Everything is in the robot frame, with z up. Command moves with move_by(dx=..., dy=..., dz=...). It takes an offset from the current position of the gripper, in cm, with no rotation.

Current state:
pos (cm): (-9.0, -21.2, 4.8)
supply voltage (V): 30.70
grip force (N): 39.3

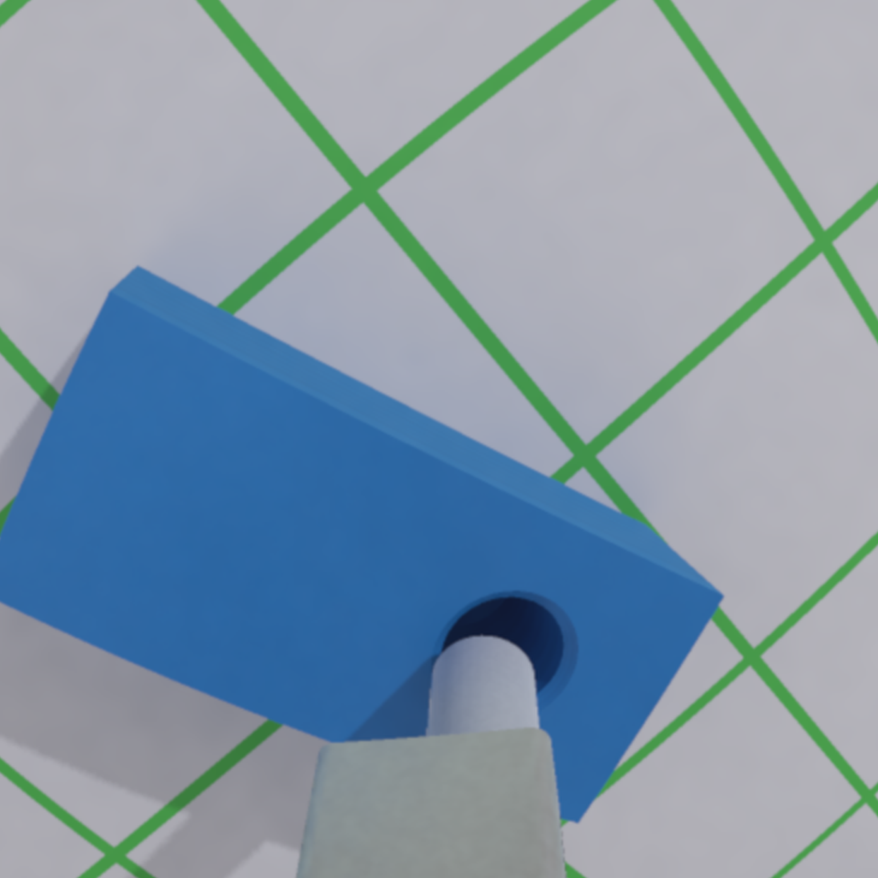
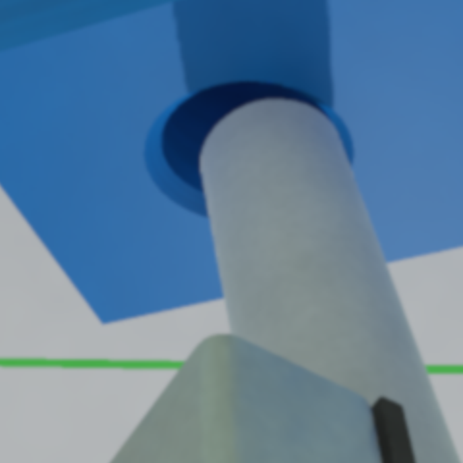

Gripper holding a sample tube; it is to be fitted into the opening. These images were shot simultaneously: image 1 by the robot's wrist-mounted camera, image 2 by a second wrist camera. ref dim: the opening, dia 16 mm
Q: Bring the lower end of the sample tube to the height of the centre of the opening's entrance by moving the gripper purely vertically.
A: move_by(dx=0.0, dy=0.0, dz=-0.2)
